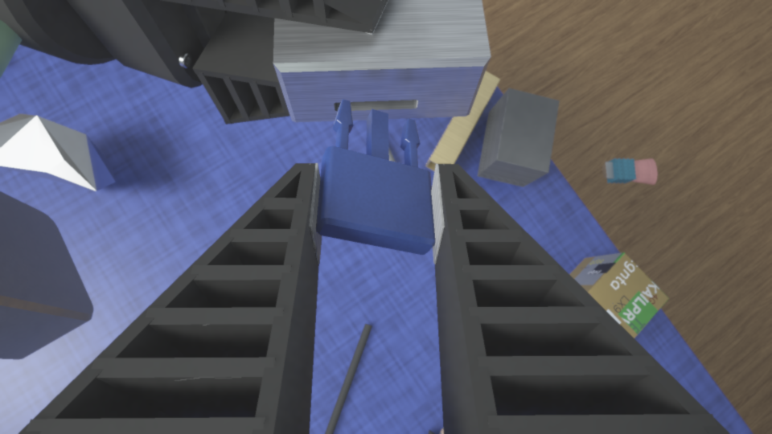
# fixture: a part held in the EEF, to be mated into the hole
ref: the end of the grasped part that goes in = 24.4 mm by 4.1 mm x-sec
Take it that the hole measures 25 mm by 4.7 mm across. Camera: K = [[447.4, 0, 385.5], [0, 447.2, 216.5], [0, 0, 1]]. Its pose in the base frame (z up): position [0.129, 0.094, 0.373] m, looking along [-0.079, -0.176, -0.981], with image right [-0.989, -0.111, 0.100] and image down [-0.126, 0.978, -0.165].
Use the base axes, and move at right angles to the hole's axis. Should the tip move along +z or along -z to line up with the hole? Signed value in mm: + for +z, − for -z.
-5.5
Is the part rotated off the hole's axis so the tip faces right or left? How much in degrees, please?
2 deg right
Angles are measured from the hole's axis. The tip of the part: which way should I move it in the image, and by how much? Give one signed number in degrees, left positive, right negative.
2°
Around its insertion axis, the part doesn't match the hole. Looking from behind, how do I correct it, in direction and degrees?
Counter-clockwise by 21°
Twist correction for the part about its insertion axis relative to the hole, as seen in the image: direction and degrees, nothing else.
counterclockwise 21°
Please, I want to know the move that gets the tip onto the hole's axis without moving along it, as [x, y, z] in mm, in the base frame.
[-0.5, 0.9, -5.5]
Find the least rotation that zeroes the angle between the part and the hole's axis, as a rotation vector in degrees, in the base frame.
[-15, -3, 4]
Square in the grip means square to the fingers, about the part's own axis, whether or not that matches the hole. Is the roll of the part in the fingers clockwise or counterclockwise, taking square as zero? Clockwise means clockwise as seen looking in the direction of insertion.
clockwise
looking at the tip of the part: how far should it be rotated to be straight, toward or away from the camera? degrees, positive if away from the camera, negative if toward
-15°
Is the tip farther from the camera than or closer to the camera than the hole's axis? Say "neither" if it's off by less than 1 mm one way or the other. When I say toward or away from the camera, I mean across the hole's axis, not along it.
closer
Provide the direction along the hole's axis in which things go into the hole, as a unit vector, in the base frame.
[0.15, -0.97, -0.17]
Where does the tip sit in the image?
(377, 115)
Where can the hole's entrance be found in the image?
(376, 105)
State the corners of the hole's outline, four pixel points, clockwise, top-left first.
(333, 102), (418, 99), (416, 108), (334, 111)
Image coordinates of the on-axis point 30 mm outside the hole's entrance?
(381, 198)
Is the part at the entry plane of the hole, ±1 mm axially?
no
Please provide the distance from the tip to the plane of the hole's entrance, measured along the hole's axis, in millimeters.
6.8
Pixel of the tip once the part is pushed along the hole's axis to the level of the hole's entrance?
(376, 94)
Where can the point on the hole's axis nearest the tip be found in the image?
(377, 125)
